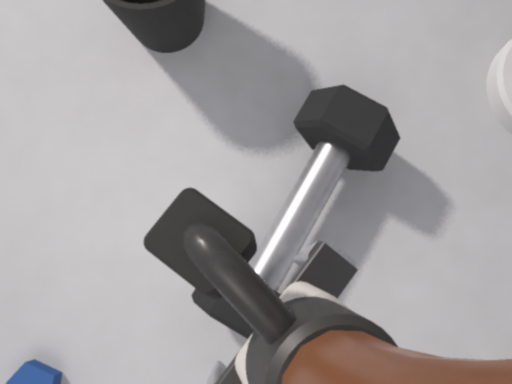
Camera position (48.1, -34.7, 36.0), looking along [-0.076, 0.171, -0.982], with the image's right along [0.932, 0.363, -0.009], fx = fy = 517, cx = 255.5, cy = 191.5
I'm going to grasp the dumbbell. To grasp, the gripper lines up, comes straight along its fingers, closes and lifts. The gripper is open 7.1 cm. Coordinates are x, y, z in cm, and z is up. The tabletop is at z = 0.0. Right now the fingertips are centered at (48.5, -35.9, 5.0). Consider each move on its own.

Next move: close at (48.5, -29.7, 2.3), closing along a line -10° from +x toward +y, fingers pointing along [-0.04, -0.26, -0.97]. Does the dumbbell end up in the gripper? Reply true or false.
true

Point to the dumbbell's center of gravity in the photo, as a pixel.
(298, 214)

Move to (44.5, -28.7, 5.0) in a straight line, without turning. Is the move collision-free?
No.
